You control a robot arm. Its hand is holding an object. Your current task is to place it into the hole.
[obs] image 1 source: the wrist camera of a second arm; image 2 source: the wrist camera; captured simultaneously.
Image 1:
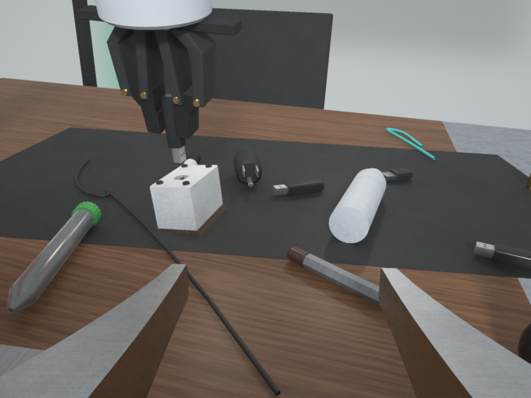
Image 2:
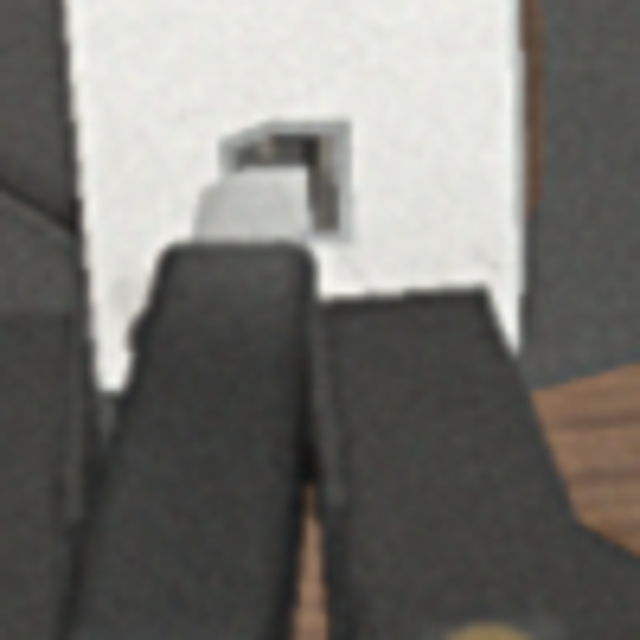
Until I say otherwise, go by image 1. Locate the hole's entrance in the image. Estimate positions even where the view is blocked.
[180, 177]

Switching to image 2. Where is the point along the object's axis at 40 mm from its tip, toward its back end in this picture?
[192, 577]

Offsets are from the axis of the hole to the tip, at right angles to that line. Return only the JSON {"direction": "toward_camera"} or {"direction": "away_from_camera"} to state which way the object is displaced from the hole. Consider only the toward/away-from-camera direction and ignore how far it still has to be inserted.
{"direction": "toward_camera"}

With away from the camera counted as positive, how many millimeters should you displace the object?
2.7 mm

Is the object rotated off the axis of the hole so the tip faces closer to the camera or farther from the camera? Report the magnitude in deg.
closer, 2.8°

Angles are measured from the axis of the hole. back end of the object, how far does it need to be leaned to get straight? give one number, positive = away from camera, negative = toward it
-2.8°

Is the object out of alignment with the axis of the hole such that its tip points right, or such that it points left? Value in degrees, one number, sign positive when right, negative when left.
-3.9

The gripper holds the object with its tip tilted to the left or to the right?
The tip is tilted to the left.

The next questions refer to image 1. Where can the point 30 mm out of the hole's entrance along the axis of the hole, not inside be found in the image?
[174, 139]

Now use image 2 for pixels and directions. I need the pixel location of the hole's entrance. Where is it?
[286, 184]

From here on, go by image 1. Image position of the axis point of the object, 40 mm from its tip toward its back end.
[171, 109]

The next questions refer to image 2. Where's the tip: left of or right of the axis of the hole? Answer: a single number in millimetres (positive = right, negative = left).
-1.3

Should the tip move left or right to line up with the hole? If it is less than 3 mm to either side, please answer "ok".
ok

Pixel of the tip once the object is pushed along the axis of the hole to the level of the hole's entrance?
[279, 149]

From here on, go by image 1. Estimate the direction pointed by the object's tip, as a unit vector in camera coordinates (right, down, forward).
[0.06, 0.89, 0.44]

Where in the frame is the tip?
[179, 160]

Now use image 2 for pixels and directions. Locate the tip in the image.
[256, 219]

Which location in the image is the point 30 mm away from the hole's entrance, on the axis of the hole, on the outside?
[226, 378]

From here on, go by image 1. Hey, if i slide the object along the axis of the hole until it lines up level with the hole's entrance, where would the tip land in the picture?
[182, 176]
